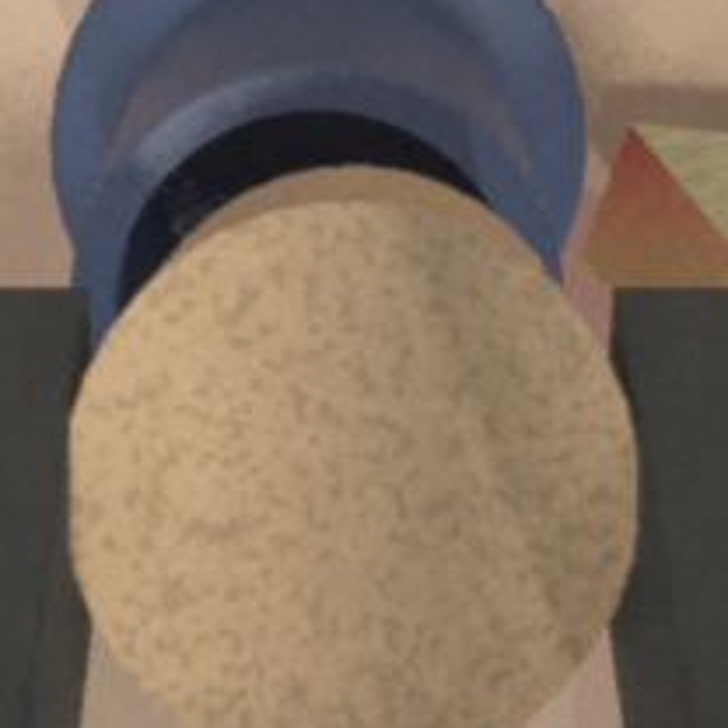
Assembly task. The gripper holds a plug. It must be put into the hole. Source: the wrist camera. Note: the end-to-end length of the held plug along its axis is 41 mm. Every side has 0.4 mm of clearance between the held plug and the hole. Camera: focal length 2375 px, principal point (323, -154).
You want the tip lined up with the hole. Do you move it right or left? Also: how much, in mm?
left, 3 mm

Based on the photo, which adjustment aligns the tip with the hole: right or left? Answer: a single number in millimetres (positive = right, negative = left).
-3

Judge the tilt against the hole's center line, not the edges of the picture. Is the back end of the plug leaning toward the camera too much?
Yes

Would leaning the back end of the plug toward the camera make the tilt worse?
Yes

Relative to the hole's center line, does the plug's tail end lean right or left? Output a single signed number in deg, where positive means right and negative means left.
-1

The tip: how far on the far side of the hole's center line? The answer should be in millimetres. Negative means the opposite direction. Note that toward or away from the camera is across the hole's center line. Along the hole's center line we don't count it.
0

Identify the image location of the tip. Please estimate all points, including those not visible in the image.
(357, 329)

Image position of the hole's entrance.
(316, 308)

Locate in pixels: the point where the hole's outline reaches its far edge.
(320, 503)

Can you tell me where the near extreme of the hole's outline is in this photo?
(313, 110)

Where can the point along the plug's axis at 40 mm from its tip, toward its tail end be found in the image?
(351, 483)

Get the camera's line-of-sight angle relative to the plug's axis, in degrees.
11°

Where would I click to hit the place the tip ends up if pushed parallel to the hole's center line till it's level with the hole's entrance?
(356, 314)

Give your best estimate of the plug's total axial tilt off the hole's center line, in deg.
7°
